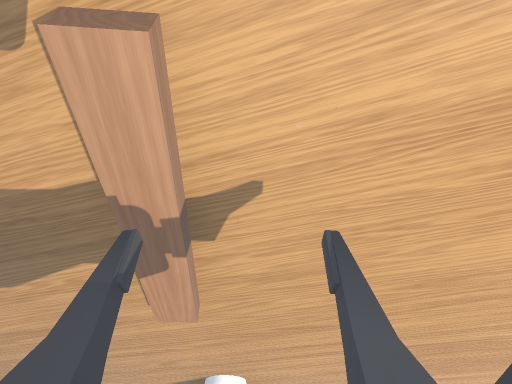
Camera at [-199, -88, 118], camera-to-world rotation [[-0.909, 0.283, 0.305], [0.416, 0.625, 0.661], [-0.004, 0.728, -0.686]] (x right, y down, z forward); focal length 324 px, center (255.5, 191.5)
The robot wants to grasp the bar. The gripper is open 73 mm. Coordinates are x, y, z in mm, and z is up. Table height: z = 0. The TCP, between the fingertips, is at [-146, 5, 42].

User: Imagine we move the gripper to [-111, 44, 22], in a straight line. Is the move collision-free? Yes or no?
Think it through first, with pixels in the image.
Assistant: Path of the gripper's tip: [231, 235] to [210, 258]
Height above the table: 42 mm to 22 mm
Nothing is in the way.
Answer: Yes

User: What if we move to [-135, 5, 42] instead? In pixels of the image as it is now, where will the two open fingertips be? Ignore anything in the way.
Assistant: [118, 241] and [296, 242]

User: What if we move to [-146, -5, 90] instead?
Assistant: [74, 355] and [335, 356]

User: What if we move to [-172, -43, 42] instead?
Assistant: [103, 120] and [366, 121]

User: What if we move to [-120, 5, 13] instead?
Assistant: [112, 199] and [262, 199]
